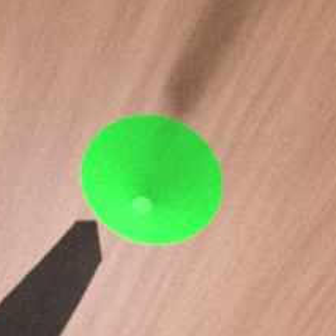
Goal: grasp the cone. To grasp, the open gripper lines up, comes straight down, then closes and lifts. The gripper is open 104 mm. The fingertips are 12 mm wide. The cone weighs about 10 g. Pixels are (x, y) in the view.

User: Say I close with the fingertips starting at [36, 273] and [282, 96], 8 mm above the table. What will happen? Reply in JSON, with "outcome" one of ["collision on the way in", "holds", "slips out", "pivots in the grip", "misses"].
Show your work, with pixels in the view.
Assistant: Way in: clear.
The fingers overlap it by 9 mm from their tips.
They meet a corner or a slope.
That's too steep for friction to hold.
Answer: {"outcome": "slips out"}
